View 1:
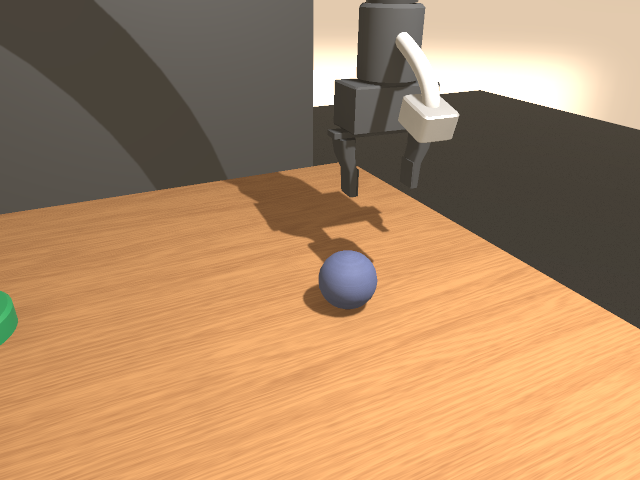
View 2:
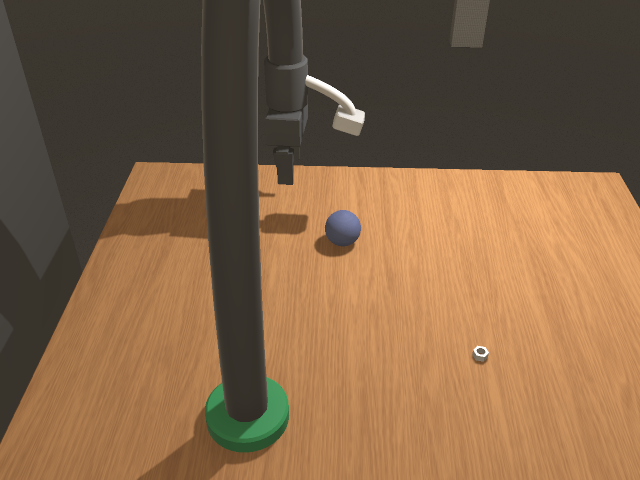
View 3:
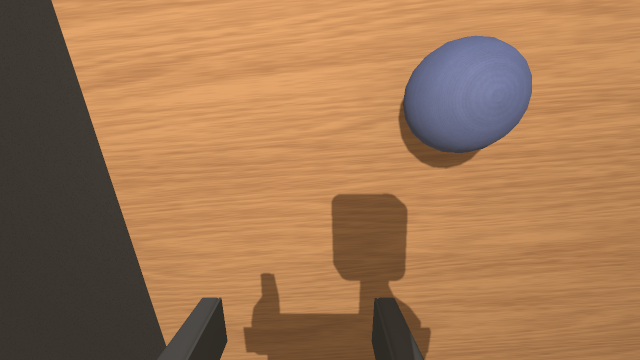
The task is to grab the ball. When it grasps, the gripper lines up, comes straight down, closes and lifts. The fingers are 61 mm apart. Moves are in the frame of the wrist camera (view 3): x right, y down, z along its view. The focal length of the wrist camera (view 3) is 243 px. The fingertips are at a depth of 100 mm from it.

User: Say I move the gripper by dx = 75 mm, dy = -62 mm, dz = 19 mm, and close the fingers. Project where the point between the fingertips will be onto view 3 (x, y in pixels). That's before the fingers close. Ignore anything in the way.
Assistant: [454, 170]

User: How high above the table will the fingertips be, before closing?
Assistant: 32 mm

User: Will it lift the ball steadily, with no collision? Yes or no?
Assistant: No
